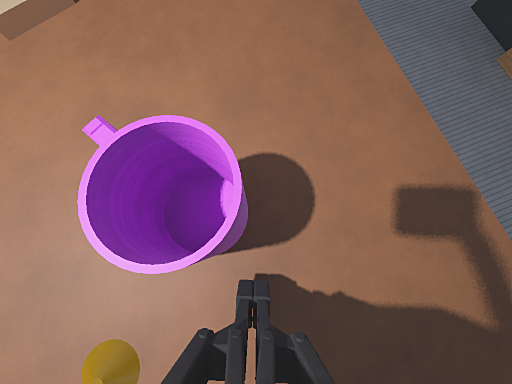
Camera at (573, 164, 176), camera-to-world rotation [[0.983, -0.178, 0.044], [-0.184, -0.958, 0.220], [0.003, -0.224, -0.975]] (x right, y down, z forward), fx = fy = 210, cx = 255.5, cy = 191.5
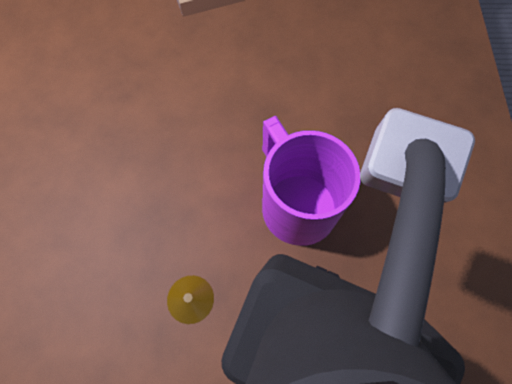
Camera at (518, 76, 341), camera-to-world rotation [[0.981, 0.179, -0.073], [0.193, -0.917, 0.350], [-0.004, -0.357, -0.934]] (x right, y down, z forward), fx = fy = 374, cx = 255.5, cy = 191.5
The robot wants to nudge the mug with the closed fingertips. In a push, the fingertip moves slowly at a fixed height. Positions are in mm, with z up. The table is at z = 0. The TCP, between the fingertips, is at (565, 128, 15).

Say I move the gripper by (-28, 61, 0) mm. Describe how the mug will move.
It slides along with almost no turn.

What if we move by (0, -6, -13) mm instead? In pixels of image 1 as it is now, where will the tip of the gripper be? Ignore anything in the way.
(255, 298)

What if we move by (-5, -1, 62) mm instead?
(241, 336)

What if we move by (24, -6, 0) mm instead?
(288, 296)
